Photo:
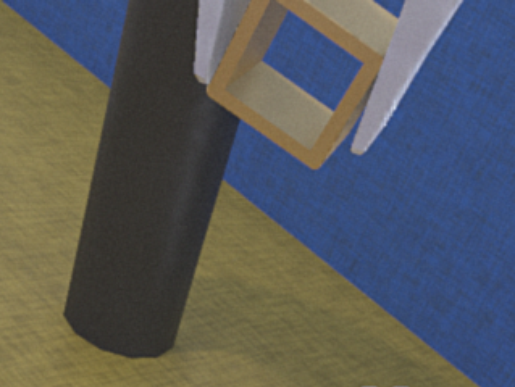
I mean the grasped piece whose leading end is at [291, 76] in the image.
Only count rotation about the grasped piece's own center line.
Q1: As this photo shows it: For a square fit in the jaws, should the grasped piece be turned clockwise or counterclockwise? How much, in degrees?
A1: counterclockwise, 11°
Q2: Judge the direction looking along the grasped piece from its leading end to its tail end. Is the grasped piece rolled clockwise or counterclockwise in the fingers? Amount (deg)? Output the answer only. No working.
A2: clockwise, 11°
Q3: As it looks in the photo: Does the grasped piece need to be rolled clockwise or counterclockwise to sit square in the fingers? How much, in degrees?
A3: counterclockwise, 11°
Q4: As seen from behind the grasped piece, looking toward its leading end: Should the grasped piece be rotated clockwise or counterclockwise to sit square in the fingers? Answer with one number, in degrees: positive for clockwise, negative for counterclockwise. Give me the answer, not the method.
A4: 11
